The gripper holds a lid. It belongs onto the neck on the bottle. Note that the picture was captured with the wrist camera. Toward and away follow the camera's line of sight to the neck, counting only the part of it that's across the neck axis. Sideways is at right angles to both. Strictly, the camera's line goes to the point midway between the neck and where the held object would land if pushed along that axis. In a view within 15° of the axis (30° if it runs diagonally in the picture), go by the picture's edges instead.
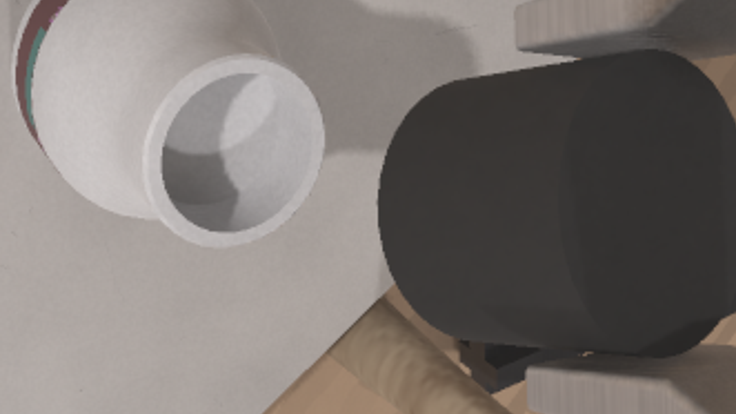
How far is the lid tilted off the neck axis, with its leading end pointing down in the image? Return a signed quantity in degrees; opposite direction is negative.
21

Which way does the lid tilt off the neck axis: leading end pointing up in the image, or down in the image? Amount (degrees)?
Down, 21°

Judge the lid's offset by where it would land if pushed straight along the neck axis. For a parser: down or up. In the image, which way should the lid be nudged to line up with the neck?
down

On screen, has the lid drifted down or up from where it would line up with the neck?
Up

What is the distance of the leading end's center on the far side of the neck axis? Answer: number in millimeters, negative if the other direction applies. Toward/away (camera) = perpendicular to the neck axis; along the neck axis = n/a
16.1

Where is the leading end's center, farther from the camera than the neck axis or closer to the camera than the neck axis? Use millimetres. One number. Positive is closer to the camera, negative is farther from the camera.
-16.1
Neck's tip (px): (238, 154)
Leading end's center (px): (482, 209)
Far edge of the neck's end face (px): (305, 197)
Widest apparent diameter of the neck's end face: 195 px
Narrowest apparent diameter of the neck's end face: 166 px
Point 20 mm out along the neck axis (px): (307, 208)

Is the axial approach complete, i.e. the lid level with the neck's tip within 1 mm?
No
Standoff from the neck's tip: 27.3 mm
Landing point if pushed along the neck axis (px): (368, 140)
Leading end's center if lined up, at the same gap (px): (337, 232)
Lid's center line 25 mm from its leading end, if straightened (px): (623, 293)
